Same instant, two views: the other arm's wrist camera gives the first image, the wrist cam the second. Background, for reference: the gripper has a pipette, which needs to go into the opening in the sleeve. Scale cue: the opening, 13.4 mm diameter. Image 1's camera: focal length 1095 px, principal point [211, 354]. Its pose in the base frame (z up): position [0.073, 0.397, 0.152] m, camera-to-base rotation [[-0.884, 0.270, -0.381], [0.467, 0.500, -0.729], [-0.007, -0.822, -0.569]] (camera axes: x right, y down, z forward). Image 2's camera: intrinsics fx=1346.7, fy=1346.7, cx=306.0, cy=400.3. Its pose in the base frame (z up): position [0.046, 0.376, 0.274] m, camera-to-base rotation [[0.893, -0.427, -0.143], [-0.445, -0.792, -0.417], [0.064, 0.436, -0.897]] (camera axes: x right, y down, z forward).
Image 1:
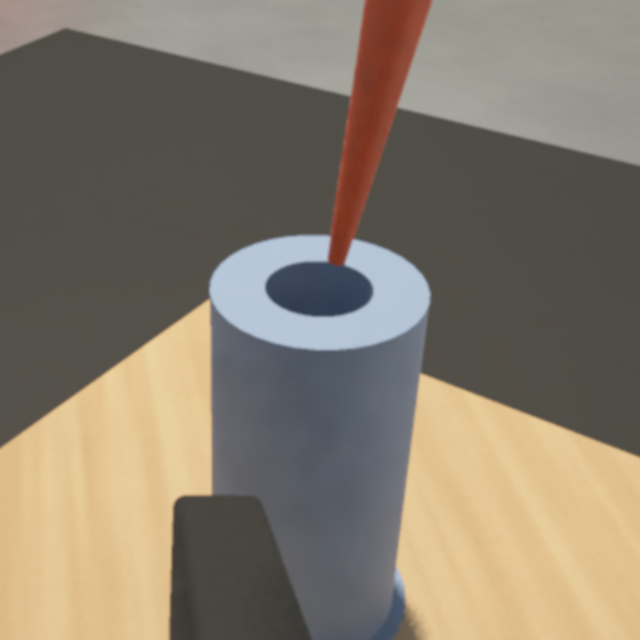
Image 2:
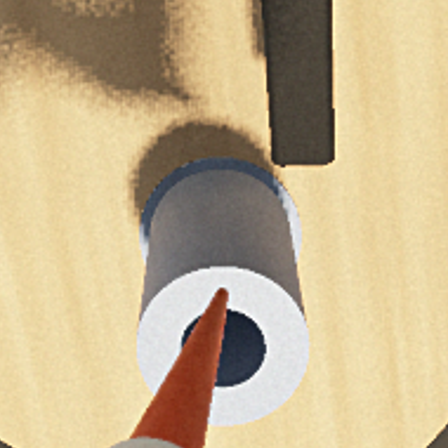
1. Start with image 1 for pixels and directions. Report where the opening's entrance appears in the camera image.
[319, 287]
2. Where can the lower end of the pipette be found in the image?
[336, 261]
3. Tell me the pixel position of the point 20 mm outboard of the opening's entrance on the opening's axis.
[327, 136]
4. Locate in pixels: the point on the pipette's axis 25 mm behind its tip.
[391, 28]
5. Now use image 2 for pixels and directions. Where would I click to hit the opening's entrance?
[223, 348]
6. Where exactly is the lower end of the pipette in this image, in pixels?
[222, 293]
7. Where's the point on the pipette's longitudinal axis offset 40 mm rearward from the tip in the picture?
[171, 433]
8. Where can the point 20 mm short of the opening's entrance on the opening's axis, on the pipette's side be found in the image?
[224, 405]
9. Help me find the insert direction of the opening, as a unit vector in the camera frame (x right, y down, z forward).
[-0.06, -0.44, 0.90]
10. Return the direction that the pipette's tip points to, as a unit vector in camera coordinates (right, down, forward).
[0.10, -0.48, 0.87]
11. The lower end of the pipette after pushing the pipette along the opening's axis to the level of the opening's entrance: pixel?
[221, 265]
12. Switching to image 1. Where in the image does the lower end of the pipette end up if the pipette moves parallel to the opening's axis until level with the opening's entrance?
[330, 350]
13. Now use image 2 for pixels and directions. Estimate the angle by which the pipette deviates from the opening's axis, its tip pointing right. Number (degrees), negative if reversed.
9
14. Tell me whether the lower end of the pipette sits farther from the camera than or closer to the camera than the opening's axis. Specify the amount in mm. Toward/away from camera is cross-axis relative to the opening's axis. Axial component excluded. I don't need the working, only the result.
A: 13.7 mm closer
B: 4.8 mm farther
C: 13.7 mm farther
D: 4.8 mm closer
A
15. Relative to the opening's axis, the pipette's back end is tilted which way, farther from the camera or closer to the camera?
farther
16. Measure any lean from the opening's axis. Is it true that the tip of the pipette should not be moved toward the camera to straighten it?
Yes
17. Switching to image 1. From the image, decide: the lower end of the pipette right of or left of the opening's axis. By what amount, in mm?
right, 1.7 mm
